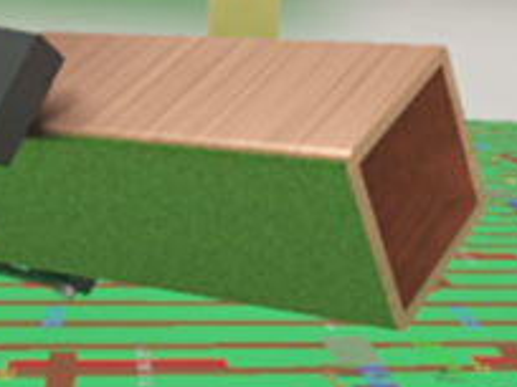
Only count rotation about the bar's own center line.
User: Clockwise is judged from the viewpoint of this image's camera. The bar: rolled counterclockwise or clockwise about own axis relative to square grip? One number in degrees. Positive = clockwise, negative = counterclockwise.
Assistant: 27
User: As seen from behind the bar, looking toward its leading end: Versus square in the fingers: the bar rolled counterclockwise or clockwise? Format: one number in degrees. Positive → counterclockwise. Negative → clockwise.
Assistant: 27
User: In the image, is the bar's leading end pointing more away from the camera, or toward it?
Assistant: toward
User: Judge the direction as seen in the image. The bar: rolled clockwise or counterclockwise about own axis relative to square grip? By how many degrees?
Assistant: clockwise, 27 degrees
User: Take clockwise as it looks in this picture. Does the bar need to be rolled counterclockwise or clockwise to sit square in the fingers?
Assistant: counterclockwise
